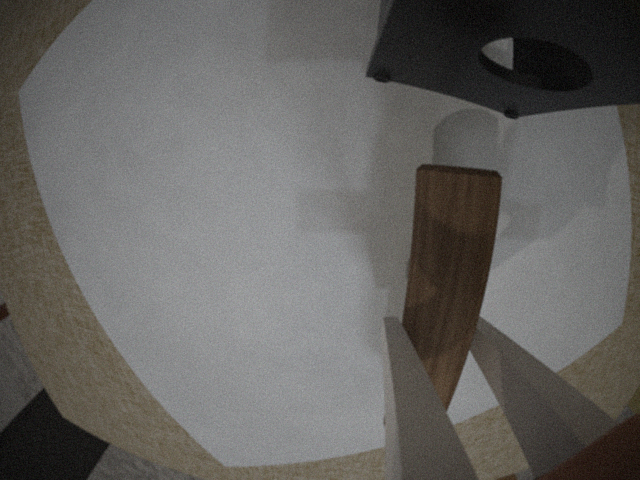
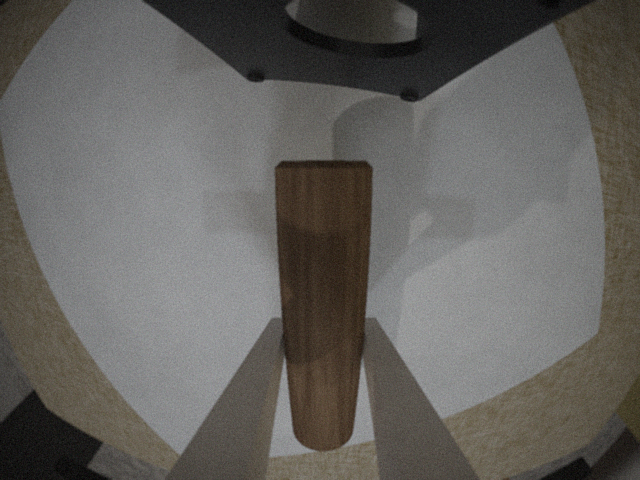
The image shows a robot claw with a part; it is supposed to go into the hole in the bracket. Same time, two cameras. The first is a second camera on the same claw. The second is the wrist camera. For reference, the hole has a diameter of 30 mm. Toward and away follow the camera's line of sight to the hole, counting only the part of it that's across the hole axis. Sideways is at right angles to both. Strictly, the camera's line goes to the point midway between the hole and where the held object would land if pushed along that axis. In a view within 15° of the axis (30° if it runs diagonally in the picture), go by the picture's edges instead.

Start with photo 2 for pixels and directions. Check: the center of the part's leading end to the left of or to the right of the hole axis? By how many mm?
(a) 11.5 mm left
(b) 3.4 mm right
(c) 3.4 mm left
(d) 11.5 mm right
c
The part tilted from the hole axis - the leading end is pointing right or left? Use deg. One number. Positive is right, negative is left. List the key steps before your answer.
Leading end at (323, 160)
50 mm back along its center line: (323, 309)
If it were straight, that would be at (304, 307)
The difference has a component of 19.8 px right
At about 2.87 px/mm, that's 19.8 / 2.87 = 6.9 mm
Its rear end leans asin(6.9 / 50) = 8° that way, so its leading end points left
Final answer: -8
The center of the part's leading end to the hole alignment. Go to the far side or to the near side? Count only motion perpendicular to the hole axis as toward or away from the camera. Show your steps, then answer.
Photo 2: leading end at (323, 160), hole at (356, 30)
Photo 1: leading end at (459, 166), hole at (535, 68)
Let g be the gap along the axis, d the offset away from photo 2's camera, and s the offset to the right in photo 2
s ≈ -3.4 mm
In photo 2 it looks 38.8 mm out along the axis: 0.9 g + 0.44 d + 0.01 s = 38.8
In photo 1 it looks -22.3 mm across the axis (right is positive): -0.63 d + 0.78 s = -22.3
Solving: g = 27.9 mm, d = 31.2 mm
Final answer: Near side
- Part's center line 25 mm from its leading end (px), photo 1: (453, 240)
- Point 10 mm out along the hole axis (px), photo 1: (534, 105)
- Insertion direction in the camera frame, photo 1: [0.13, -0.95, -0.29]
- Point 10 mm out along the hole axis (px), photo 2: (350, 74)
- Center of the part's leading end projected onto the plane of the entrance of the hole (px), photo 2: (336, 71)
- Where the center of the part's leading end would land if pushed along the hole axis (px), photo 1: (469, 86)
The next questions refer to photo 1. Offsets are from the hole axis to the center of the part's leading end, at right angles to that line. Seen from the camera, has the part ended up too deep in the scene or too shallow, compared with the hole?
Too deep
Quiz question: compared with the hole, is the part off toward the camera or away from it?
Away from it
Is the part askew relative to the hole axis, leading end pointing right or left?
Left
